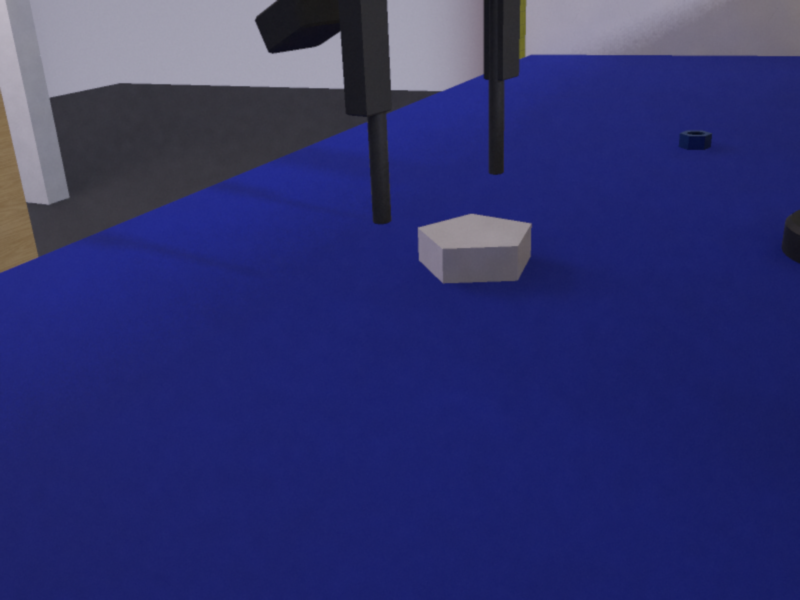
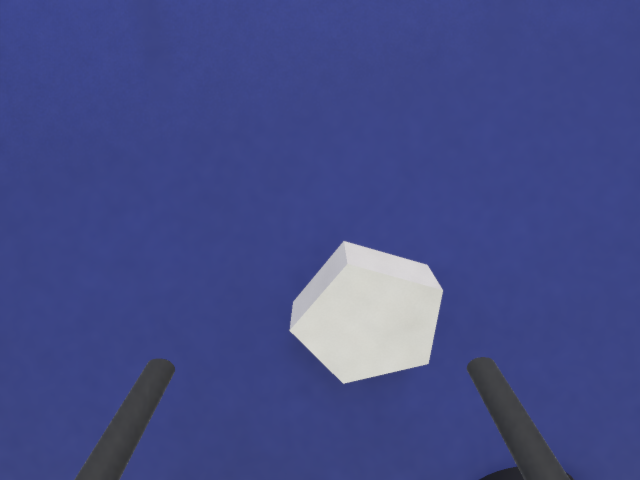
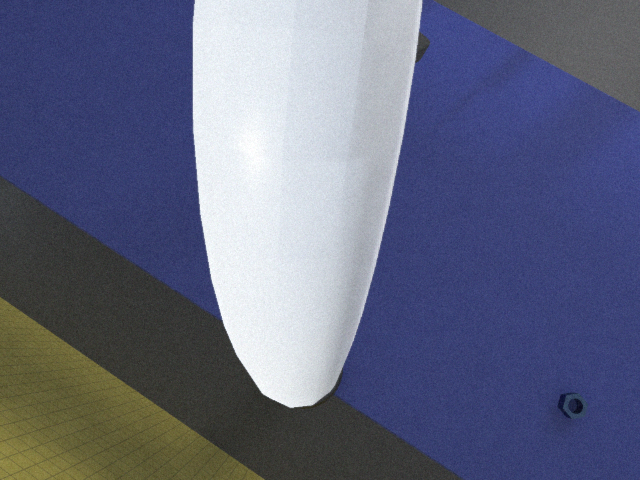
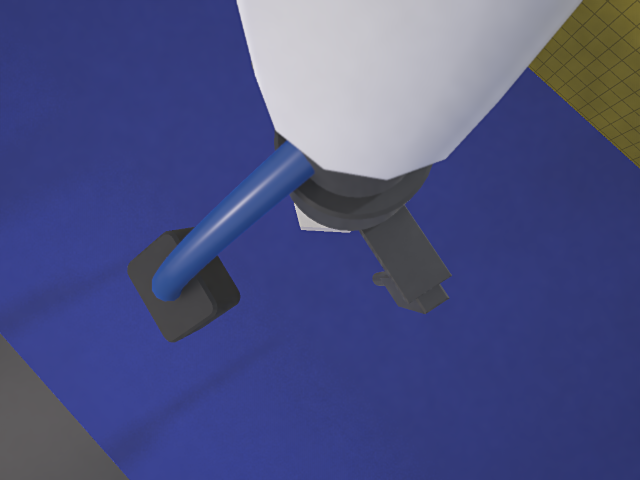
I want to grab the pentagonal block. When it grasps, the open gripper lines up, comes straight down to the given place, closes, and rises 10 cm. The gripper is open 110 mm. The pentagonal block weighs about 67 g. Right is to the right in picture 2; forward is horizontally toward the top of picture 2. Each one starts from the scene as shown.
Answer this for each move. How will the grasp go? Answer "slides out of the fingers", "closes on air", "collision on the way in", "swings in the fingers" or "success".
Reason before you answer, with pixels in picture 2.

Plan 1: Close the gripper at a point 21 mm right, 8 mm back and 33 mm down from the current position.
Open fingertips: (250, 324) and (477, 323)
Their height above the table: 17 mm
Way in: clear.
The fingers overlap it by 5 mm from their tips.
Width at the pads: 67 mm
Once gripped, the pads press on it about 5° from head-on.
Weight: about 67 g
Center of mass: (366, 314), 4 mm horizontally from the middle of where it's gripped
The pads can hold that.
Answer: success

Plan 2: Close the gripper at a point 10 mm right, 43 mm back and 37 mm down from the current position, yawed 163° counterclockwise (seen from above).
Open fingertips: (238, 346) and (429, 388)
Their height above the table: 12 mm
Way in: clear.
The fingers overlap it by 10 mm from their tips.
They meet a corner or a slope.
That's too steep for friction to hold.
Answer: slides out of the fingers
